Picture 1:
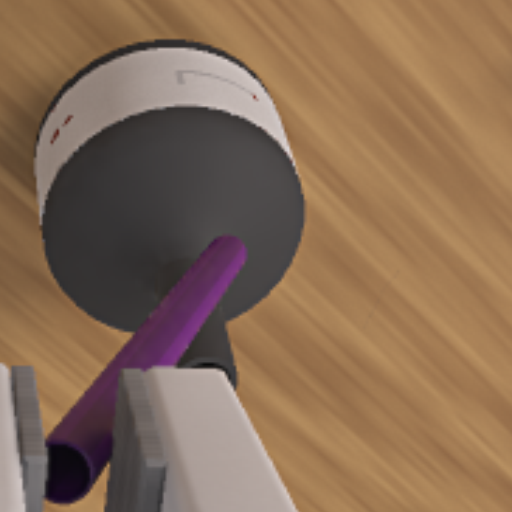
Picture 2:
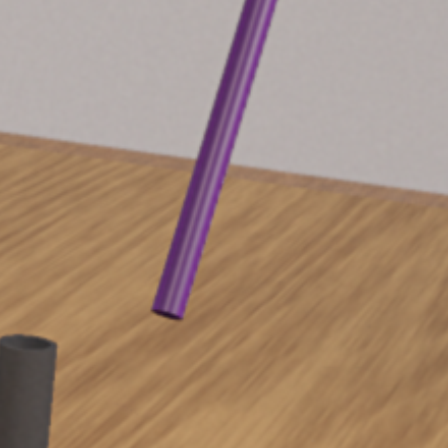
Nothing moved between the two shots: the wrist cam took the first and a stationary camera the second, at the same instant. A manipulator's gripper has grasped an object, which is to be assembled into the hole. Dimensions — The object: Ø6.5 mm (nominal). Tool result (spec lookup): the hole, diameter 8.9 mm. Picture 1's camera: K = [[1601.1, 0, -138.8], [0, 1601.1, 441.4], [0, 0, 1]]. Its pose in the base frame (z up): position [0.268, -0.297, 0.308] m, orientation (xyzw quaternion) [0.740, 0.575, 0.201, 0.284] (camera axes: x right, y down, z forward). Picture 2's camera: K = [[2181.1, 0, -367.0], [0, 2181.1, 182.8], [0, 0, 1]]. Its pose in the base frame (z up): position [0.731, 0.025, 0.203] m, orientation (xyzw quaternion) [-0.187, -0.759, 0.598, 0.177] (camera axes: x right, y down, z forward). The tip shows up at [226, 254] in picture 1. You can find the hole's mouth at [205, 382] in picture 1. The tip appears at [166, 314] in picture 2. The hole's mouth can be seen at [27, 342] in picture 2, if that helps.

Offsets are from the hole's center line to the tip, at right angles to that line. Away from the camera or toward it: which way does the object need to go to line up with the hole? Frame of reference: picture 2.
toward

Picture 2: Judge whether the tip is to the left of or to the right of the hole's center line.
Right

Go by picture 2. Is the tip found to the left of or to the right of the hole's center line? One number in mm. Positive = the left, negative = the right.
-26.3

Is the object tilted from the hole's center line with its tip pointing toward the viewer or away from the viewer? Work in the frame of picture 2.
Toward

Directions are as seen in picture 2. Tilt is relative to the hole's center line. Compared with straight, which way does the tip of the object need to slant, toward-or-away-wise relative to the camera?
Away from the camera

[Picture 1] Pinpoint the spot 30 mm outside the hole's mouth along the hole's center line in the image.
[229, 495]

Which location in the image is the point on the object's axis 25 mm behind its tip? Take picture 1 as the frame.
[205, 282]

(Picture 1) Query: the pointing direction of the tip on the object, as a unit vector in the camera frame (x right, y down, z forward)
[0.33, -0.27, 0.90]

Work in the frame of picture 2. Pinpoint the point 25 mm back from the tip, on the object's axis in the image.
[201, 199]

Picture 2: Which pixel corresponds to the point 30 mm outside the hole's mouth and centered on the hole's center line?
[40, 194]

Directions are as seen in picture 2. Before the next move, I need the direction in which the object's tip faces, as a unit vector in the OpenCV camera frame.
[-0.33, 0.92, -0.19]

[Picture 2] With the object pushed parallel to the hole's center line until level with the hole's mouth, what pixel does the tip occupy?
[164, 335]

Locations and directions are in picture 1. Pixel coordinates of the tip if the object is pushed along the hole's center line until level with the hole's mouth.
[223, 239]
